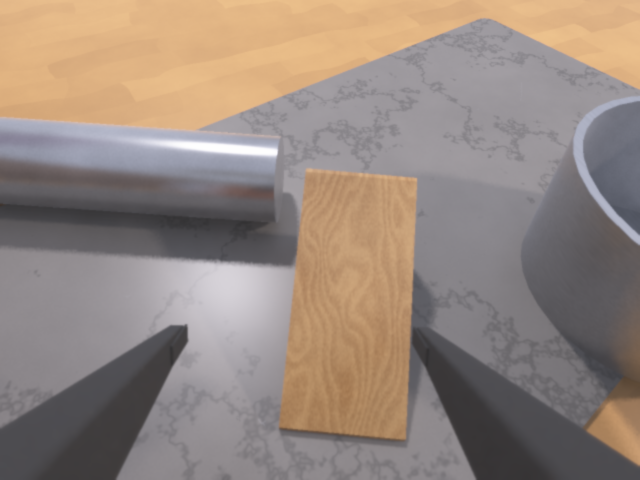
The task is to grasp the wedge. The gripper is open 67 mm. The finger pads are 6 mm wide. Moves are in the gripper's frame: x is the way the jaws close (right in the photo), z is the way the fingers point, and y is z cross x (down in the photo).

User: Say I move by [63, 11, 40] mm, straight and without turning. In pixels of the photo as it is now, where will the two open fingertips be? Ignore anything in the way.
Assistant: [375, 315] and [537, 317]

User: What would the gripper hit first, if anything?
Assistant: The wedge

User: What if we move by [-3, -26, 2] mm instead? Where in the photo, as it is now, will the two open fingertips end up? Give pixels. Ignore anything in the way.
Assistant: [175, 246] and [406, 250]

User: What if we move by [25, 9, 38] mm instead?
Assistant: [279, 311] and [447, 313]

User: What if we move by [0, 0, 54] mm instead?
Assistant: [223, 278] and [380, 280]

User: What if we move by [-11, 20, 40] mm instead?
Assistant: [190, 335] and [357, 337]
